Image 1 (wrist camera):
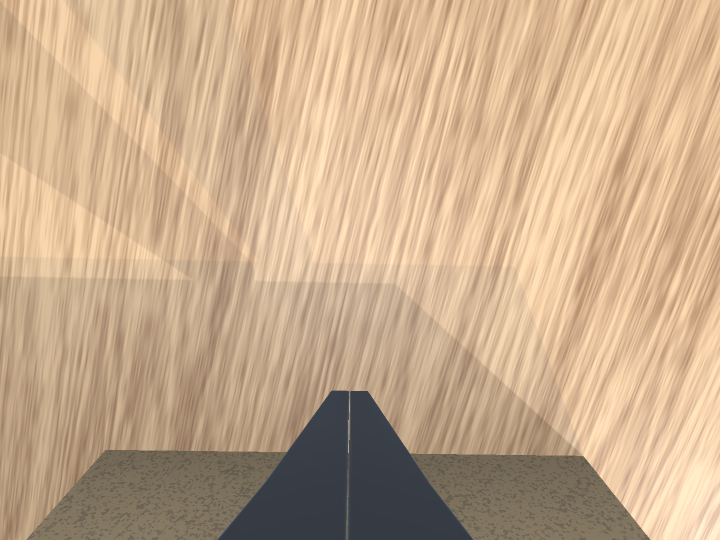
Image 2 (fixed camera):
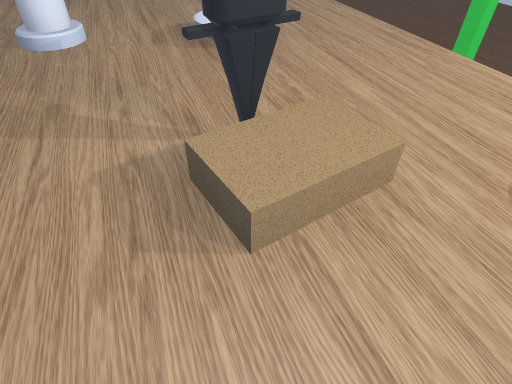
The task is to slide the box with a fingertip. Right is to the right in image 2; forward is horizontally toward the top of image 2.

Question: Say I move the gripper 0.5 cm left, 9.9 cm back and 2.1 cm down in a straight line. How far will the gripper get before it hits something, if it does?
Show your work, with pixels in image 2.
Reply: Path of the gripper's tip: (246, 123) to (236, 222)
Height above the table: 1.8 cm to -0.3 cm
After 2.2 cm, a finger hits the box at (238, 123).
Answer: About 2.2 cm
